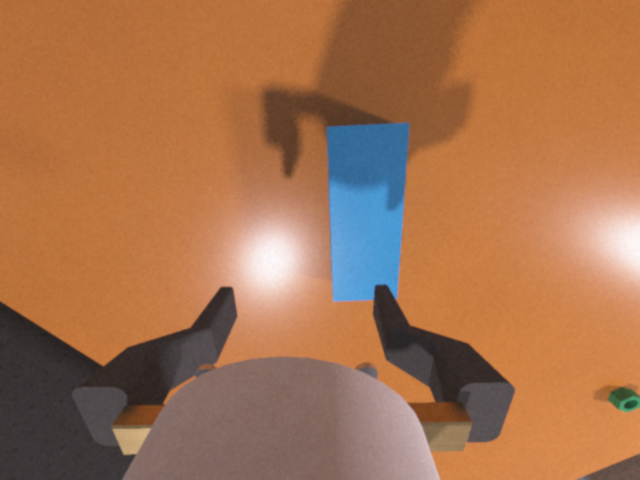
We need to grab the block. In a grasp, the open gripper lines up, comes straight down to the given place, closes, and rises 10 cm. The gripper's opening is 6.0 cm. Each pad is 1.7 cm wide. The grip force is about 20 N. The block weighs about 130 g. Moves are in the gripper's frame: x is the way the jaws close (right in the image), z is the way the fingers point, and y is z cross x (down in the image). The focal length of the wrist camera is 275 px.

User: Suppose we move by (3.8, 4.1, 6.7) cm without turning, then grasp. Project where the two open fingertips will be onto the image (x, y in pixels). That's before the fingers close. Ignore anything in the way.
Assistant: (322, 295) and (406, 294)

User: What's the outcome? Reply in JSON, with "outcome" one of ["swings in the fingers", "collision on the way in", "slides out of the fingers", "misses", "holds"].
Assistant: {"outcome": "holds"}
